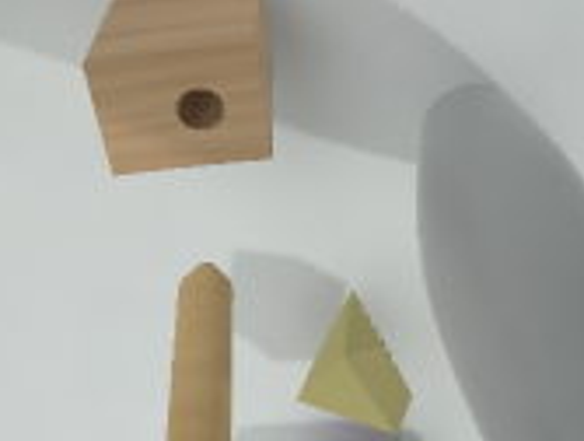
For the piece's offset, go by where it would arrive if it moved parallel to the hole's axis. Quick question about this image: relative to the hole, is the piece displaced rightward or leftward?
It's displaced rightward.

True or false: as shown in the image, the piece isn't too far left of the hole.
True

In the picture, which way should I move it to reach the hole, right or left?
left

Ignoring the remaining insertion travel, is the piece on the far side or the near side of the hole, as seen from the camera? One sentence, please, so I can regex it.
It is on the far side.

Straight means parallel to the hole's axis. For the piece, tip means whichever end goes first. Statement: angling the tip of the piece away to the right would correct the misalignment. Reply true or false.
true
